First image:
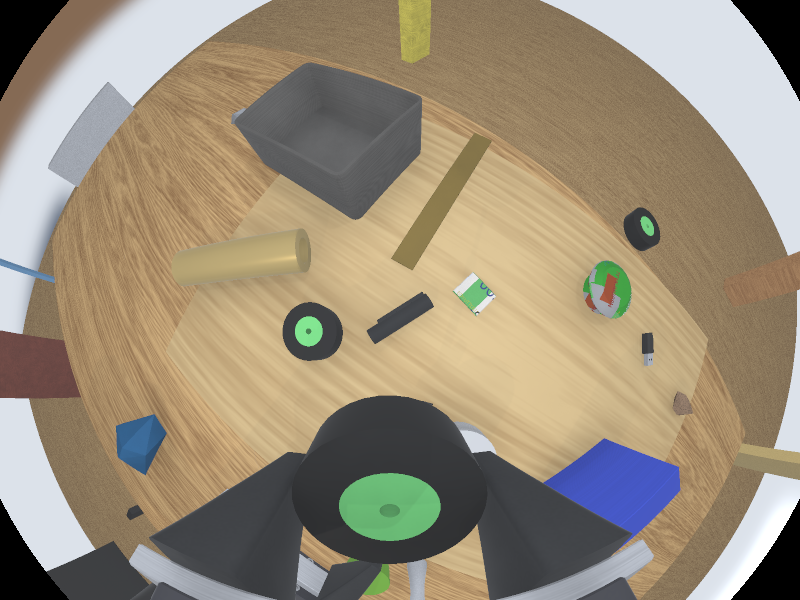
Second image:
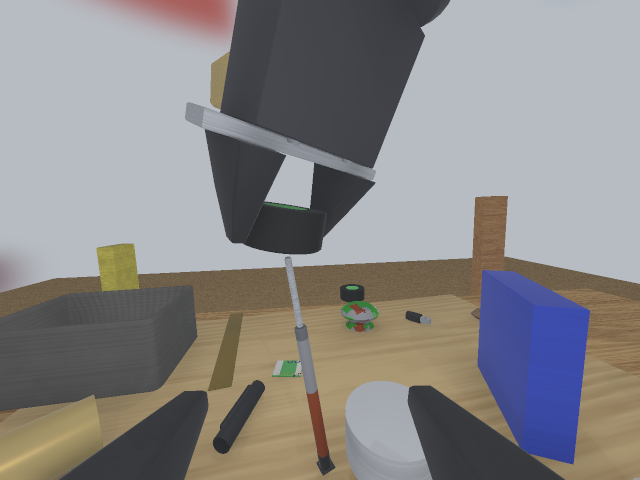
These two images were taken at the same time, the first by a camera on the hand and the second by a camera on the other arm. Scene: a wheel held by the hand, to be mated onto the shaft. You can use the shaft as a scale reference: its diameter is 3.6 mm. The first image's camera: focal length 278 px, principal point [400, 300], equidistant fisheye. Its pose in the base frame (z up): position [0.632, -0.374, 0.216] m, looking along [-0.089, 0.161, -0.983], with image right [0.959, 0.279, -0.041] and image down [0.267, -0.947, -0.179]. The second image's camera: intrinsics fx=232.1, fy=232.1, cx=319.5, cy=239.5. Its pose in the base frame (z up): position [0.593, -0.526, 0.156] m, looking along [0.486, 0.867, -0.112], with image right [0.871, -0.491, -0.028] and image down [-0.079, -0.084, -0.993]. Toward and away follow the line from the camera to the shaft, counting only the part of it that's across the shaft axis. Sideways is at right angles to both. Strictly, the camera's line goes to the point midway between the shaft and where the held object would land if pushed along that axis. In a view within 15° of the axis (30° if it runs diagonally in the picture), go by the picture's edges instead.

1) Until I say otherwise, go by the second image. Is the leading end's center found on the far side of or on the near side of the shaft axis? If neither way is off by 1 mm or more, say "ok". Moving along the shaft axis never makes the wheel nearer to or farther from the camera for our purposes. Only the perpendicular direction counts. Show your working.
The second image: leading end at [280, 243], shaft at [287, 257]
The first image: leading end at [389, 464], shaft at [387, 475]
Let g be the gap along the axis, d the offset away from the second image's camera, and s the offset to the right in the second image
s ≈ -2.1 mm
In the second image it looks 8.1 mm out along the axis: 0.97 g + 0.23 d = 8.1
In the first image it looks -2.9 mm out along the axis: 0.45 g - 0.88 d + 0.13 s = -2.9
Solving: g = 6.8 mm, d = 6.5 mm
Answer: far side
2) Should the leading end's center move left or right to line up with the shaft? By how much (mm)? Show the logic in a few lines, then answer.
Leading end at [280, 243], shaft at [287, 257]
Gap along the axis ≈ 6.8 mm
Pushed straight on, it lands at [283, 255]
Its miss has a component of 4.0 px left
Scale that way ≈ 1.91 px/mm
Offset = 4.0 / 1.91 = 2.1 mm
Answer: 2.1 mm right
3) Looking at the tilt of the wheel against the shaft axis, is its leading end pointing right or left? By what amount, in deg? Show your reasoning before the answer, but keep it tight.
Leading end at [280, 243]
10 mm back along its center line: [283, 224]
If it were straight, that would be at [277, 224]
The difference has a component of 5.7 px right
At about 1.91 px/mm, that's 5.7 / 1.91 = 3.0 mm
Its rear end leans asin(3.0 / 10) = 17° that way, so its leading end points left
Answer: 17° left
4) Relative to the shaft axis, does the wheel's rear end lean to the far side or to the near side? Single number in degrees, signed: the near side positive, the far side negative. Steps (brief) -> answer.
If it were straight, the wheel would be seen about 80° from end-on
It's seen about 77° from end-on
Its rear end leans 80 - 77 = 3° to the near side, so its leading end points to the far side
Answer: 3
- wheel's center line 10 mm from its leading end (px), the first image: [389, 485]
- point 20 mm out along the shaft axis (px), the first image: [370, 504]
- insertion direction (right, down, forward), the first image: [0.18, 0.21, 0.96]
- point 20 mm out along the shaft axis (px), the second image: [280, 219]
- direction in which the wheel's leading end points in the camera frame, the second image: [-0.16, 0.97, 0.18]
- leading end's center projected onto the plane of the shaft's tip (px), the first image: [393, 457]
